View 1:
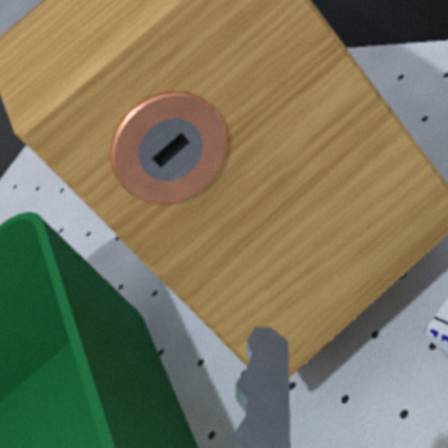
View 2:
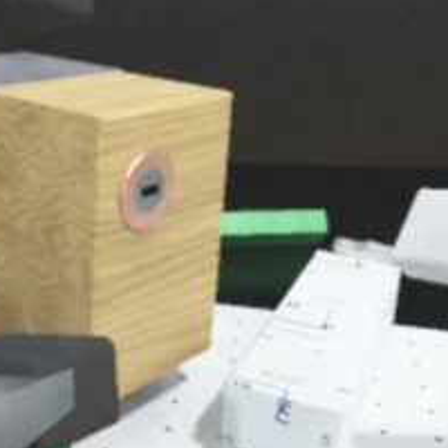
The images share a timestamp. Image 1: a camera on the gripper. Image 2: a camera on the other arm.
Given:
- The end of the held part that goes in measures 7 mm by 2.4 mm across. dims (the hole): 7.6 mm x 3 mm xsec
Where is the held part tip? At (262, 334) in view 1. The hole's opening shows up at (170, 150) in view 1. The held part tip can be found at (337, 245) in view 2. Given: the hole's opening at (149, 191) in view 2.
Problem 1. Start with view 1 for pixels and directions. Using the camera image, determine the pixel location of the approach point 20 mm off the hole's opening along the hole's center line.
(203, 197)
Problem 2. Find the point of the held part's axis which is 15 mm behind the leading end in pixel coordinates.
(261, 408)
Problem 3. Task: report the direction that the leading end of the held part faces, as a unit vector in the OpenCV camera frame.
[0.04, -0.30, 0.95]
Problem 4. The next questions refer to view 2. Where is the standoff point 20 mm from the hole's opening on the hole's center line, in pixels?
(208, 208)
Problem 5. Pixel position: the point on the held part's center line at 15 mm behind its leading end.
(388, 254)
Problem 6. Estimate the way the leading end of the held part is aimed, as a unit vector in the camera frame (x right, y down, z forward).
[-0.48, -0.08, 0.87]
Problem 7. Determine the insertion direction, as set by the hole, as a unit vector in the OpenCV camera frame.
[-0.74, -0.23, 0.63]
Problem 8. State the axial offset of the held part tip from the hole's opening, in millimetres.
58.8 mm
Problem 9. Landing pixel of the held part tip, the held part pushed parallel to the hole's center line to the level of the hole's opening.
(140, 188)
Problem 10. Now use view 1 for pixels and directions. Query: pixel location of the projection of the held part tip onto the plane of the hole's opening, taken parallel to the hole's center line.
(150, 158)
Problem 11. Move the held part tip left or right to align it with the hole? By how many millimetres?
right, 4.1 mm
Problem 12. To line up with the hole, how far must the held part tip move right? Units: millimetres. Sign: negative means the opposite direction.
4.1
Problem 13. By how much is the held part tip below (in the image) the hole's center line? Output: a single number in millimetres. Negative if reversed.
1.0
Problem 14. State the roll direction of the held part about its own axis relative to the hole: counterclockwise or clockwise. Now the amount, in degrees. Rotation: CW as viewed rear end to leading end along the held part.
clockwise, 37°
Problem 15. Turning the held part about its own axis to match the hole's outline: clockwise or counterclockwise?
counterclockwise
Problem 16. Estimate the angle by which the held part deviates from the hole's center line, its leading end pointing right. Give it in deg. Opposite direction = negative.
22
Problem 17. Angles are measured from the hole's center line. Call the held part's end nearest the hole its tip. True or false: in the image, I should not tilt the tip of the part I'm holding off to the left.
False
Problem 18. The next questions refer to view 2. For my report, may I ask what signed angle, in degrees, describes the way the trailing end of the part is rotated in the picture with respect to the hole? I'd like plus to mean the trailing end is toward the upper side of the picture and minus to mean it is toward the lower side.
+5°
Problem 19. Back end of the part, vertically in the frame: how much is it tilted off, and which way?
5°, up
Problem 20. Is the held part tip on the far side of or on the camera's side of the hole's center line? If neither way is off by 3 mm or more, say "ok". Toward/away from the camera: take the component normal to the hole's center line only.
camera's side
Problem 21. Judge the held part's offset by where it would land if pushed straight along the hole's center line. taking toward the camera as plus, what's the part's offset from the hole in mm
+4.2 mm
